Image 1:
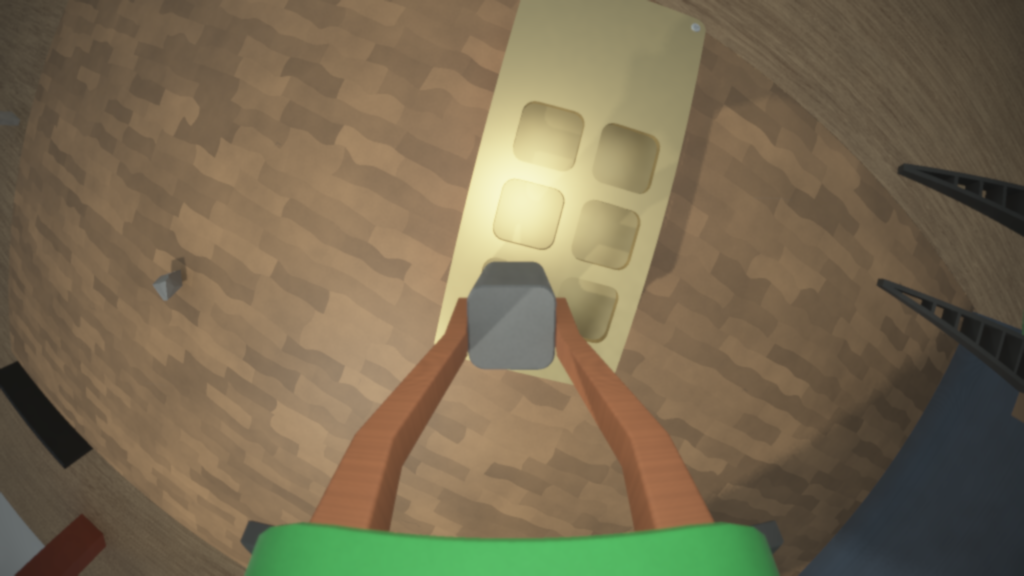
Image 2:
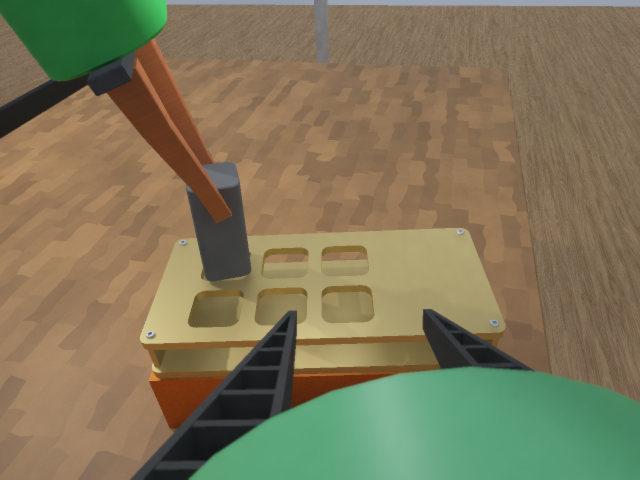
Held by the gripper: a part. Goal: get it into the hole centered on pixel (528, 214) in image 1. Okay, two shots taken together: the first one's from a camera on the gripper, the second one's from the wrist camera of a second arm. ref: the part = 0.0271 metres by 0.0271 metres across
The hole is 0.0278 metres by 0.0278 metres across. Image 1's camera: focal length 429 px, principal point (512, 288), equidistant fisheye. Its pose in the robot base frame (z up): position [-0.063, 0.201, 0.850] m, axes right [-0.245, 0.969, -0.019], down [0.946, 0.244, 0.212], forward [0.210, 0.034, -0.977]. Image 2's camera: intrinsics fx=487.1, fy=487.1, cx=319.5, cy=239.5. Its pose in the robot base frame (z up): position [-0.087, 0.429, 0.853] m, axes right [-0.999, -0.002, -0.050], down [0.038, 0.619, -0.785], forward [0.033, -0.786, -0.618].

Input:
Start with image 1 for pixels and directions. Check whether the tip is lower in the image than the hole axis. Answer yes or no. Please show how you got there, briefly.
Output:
Tip at (513, 291), hole at (528, 214)
Gap along the axis ≈ 2.0 mm
Pushed straight in, it lands at (513, 290)
Its miss has a component of 76.5 px down in the image
Scale that way ≈ 2.24 px/mm
Offset = 76.5 / 2.24 = 34.2 mm
Final answer: yes
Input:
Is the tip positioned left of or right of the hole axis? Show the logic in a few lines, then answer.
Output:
Tip at (513, 291), hole at (528, 214)
Gap along the axis ≈ 2.0 mm
Pushed straight in, it lands at (513, 290)
Its miss has a component of 14.5 px left
Scale that way ≈ 2.27 px/mm
Offset = 14.5 / 2.27 = 6.4 mm
Final answer: left
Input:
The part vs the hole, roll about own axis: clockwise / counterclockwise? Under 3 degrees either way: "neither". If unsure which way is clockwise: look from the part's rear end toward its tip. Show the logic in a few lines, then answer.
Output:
Across its tip, its midline runs from (484, 291) to (542, 291)
Matched to the hole, that would run from (485, 284) to (541, 298)
So it's rolled about 14° counterclockwise
Final answer: counterclockwise
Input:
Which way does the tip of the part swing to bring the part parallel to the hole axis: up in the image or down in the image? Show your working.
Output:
Tip at (513, 291)
50 mm back along its center line: (512, 319)
If it were straight, that would be at (511, 324)
The difference has a component of 5.1 px up in the image
At about 2.89 px/mm, that's 5.1 / 2.89 = 1.8 mm
Its rear end leans asin(1.8 / 50) = 2° that way, so its tip points down in the image
Final answer: up
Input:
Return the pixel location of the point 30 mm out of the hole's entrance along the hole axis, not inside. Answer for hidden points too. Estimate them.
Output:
(530, 217)
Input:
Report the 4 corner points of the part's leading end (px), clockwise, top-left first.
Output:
(484, 262), (543, 262), (542, 319), (485, 319)
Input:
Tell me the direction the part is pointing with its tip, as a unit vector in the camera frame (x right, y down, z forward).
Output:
[0.02, -0.18, 0.98]
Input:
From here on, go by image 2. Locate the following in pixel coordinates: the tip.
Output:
(227, 264)
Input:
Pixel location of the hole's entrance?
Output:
(285, 262)
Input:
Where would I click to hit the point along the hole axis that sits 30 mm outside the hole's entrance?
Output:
(280, 222)
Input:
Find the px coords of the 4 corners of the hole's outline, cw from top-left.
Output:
(264, 248), (308, 247), (307, 277), (260, 279)
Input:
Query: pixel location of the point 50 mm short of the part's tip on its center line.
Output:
(214, 193)
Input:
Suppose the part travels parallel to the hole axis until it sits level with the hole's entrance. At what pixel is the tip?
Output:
(227, 267)
